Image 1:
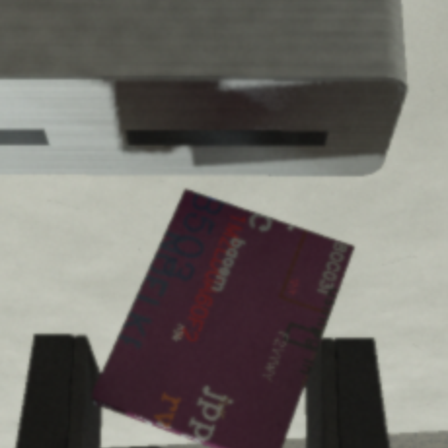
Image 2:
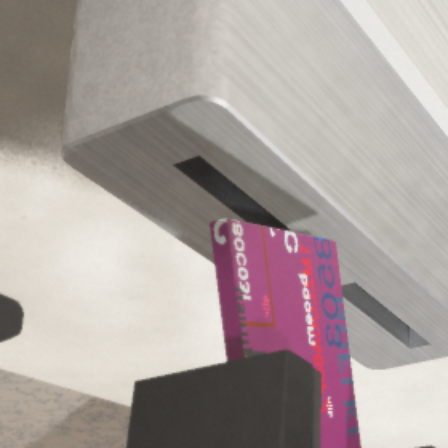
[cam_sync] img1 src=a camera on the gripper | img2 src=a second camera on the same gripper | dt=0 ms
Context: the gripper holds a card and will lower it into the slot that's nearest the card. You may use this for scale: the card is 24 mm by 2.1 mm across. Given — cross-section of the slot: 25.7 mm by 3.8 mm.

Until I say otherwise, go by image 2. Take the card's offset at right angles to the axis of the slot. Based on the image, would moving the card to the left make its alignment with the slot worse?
No
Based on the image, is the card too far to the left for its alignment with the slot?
No
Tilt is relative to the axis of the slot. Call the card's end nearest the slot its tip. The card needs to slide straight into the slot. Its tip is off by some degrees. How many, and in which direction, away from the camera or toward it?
18.5 degrees, toward the camera.
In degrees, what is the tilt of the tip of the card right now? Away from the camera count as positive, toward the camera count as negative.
-18.5°
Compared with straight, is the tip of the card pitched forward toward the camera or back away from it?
The tip is pitched forward toward the camera.
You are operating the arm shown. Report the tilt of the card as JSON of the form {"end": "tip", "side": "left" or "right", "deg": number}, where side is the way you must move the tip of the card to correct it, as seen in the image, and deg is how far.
{"end": "tip", "side": "right", "deg": 8.8}
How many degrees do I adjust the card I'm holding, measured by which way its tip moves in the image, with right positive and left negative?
8.8°
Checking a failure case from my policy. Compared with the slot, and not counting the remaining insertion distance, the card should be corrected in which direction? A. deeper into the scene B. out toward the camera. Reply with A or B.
A
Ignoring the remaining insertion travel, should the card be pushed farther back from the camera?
Yes.
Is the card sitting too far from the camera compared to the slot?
No
